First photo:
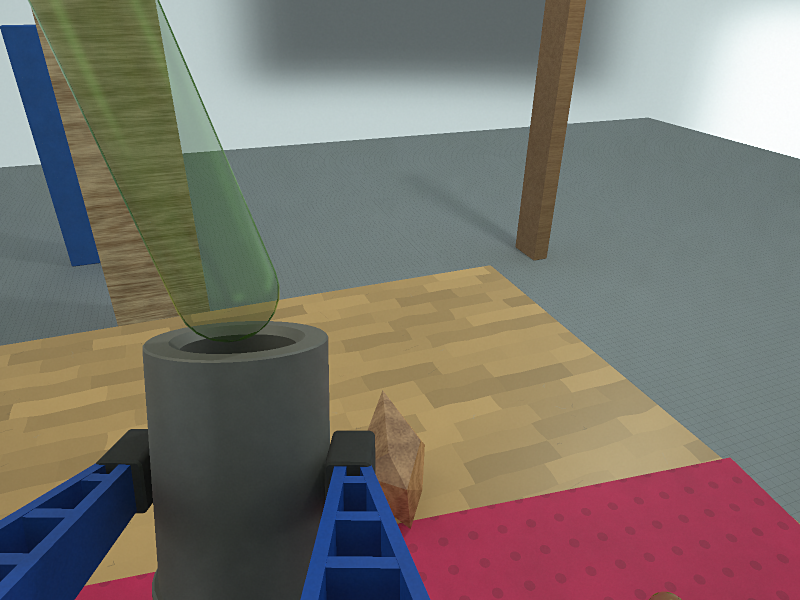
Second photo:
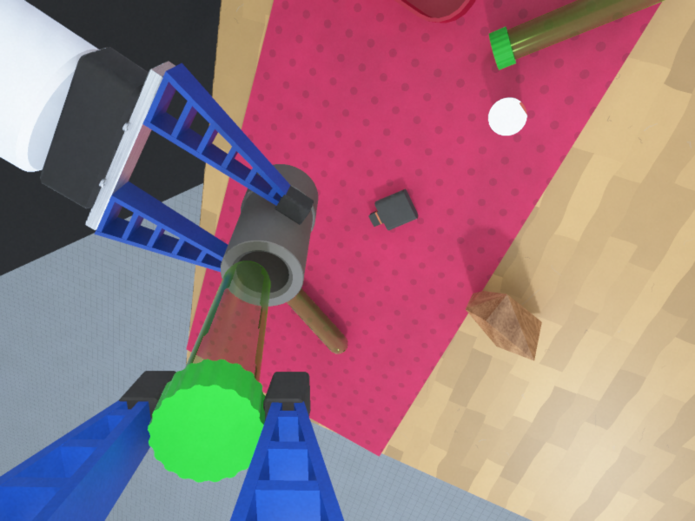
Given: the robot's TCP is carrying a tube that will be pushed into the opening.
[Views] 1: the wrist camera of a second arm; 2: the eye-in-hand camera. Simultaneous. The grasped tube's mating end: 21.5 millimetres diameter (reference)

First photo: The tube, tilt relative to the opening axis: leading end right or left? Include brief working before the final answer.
Leading end at (248, 336)
50 mm back along its center line: (143, 104)
If it were straight, that would be at (238, 91)
The difference has a component of 96.6 px left
At about 5.41 px/mm, that's 96.6 / 5.41 = 17.9 mm
Its back end leans asin(17.9 / 50) = 21° that way, so its leading end points right
So: right

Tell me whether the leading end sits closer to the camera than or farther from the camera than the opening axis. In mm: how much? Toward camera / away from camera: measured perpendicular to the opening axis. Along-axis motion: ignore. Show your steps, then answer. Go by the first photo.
The first photo: leading end at (248, 336), opening at (239, 337)
The second photo: leading end at (248, 277), opening at (262, 275)
Let g be the gap along the axis, d the offset away from the first photo's camera, and s the offset to the right in the first photo
s ≈ 1.9 mm
In the first photo it looks 0.2 mm out along the axis: 0.98 g + 0.21 d = 0.2
In the second photo it looks -5.9 mm across the axis (right is positive): 1.0 d = -5.9
Solving: g = 1.5 mm, d = -5.9 mm
So: 5.9 mm closer
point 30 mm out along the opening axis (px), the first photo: (233, 200)
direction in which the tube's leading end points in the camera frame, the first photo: [0.35, 0.91, 0.22]
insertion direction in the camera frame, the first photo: [0.00, 0.99, 0.16]
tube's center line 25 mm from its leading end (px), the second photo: (243, 295)
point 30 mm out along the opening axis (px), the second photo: (250, 318)
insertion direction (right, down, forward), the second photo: [0.02, -0.58, 0.81]
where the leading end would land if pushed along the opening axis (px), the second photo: (249, 275)
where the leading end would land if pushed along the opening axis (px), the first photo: (248, 343)
